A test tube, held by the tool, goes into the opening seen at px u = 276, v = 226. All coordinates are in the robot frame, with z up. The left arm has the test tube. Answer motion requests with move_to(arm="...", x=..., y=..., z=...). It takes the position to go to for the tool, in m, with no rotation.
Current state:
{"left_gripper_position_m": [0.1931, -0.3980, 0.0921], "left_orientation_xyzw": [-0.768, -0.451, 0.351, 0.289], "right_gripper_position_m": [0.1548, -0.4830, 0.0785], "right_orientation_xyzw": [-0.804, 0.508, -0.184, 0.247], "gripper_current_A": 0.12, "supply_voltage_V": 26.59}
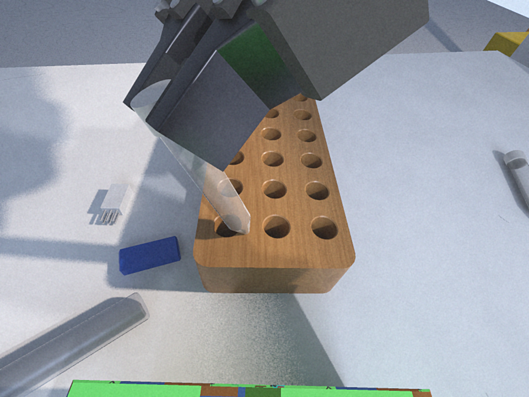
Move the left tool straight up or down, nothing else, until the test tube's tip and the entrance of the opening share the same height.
move_to(arm="left", x=0.1931, y=-0.3980, z=0.0914)
